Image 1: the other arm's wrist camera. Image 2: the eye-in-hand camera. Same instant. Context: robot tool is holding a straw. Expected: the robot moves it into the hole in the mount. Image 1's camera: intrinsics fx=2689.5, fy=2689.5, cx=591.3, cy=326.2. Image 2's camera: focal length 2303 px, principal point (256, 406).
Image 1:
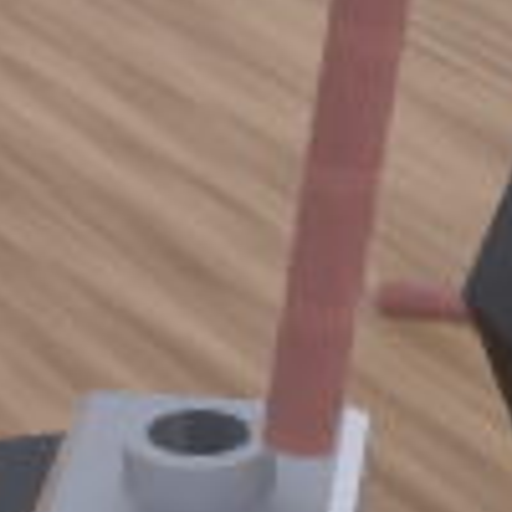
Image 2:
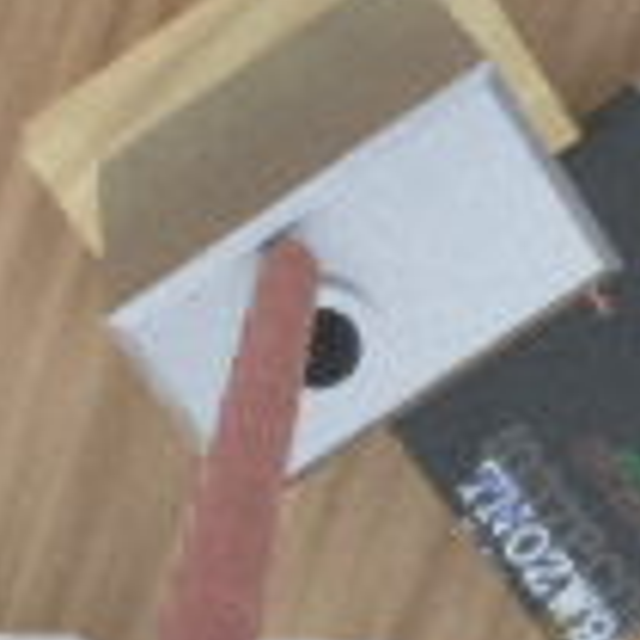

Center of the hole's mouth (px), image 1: (198, 432)
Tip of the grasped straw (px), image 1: (298, 442)
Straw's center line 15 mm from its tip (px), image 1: (333, 226)
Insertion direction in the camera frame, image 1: [-0.07, 0.91, 0.41]
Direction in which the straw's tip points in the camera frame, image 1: [-0.19, 0.93, 0.32]
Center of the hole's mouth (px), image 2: (319, 348)
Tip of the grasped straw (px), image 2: (289, 272)
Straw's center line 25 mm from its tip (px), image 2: (270, 360)
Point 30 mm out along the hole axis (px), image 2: (364, 490)
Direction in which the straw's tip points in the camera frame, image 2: [0.07, -0.29, 0.95]
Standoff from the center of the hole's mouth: 0.5 mm
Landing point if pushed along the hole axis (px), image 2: (289, 270)
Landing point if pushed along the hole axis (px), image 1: (298, 449)
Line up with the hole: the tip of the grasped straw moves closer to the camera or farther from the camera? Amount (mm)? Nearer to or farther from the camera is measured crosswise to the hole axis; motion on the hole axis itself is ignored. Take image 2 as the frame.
6.8 mm farther
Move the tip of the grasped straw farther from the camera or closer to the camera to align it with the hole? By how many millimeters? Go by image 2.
6.8 mm farther
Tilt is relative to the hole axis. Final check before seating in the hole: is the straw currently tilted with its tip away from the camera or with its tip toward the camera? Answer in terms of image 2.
It is tilted with its tip 5° away from the camera.
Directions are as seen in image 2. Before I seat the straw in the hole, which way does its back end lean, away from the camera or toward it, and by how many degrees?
Toward the camera, by 5 degrees.
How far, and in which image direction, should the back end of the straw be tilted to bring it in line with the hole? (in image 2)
7° to the right
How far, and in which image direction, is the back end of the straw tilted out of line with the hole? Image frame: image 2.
7° to the left
